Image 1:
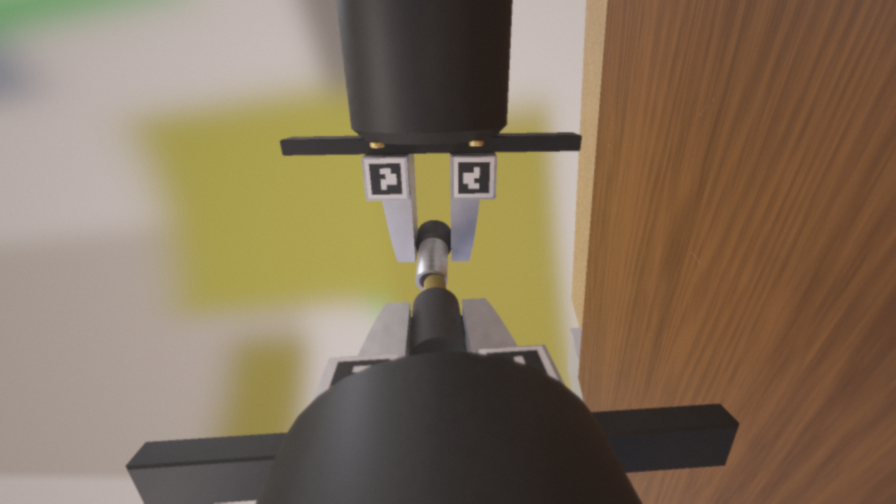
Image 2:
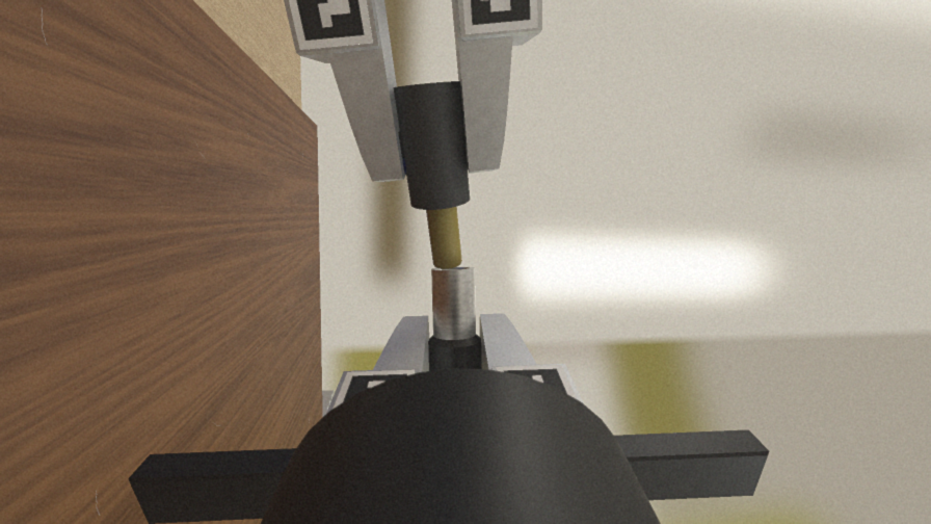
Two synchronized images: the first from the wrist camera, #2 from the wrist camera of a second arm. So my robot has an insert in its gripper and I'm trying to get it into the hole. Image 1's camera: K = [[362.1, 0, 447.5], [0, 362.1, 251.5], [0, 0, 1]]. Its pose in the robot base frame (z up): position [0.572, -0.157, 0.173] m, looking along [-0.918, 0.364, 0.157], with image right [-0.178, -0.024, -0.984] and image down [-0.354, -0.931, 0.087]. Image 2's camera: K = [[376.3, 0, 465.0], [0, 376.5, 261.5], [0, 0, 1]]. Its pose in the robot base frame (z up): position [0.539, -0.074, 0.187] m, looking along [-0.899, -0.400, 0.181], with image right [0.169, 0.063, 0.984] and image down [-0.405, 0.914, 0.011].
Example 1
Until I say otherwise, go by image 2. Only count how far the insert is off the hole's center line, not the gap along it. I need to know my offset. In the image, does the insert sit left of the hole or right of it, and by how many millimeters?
Left of it, 1.5 mm
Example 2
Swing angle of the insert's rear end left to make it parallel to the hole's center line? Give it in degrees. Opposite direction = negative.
-5
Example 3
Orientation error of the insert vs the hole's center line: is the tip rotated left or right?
right
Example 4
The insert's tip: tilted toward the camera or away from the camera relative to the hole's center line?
away
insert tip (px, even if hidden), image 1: (434, 284)
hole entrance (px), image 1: (431, 281)
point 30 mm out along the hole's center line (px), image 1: (426, 347)
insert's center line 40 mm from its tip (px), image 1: (437, 347)
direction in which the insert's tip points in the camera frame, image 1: [-0.05, -0.36, 0.93]
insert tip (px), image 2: (447, 263)
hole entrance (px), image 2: (453, 268)
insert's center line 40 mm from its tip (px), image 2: (430, 114)
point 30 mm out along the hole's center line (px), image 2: (450, 162)
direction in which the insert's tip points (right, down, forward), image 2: [0.09, 0.91, 0.40]
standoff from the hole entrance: 1.5 mm
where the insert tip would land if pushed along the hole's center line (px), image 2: (447, 268)
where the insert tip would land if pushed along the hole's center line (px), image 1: (435, 281)
